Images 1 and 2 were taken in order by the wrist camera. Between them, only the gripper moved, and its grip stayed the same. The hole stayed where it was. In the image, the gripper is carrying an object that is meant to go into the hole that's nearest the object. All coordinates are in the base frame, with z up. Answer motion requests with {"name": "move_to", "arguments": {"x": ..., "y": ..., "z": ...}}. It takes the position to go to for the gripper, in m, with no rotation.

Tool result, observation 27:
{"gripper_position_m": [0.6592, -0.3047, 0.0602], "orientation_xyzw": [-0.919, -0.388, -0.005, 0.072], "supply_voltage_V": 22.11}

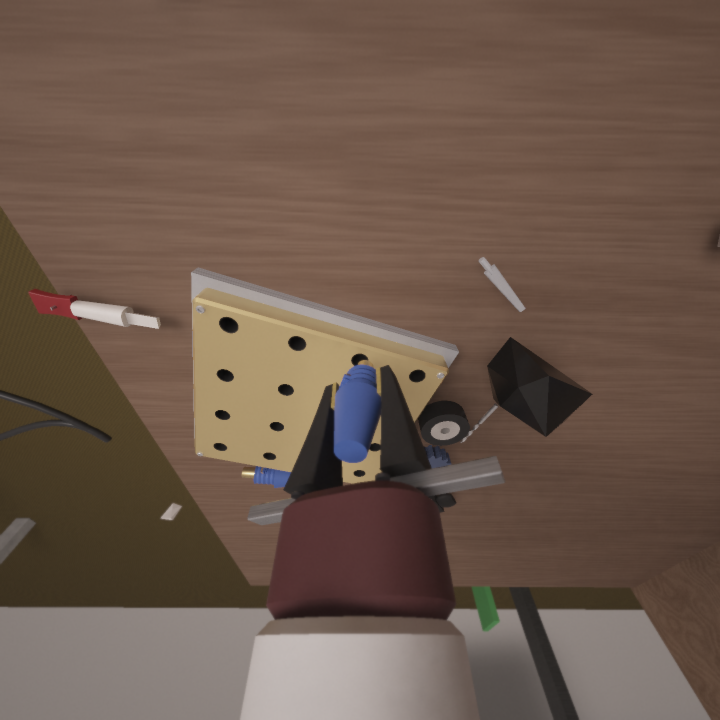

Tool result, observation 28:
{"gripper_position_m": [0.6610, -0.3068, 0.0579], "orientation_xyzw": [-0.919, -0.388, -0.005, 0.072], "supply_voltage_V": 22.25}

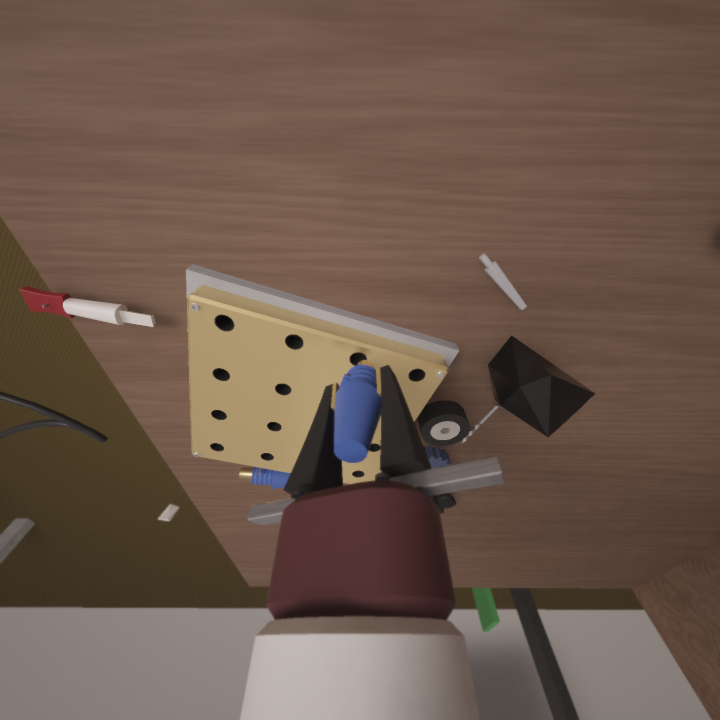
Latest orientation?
[-0.919, -0.388, -0.005, 0.072]

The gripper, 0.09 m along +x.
{"name": "move_to", "arguments": {"x": 0.7510, "y": -0.3068, "z": 0.0579}}

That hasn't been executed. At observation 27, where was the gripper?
[0.6592, -0.3047, 0.0602]
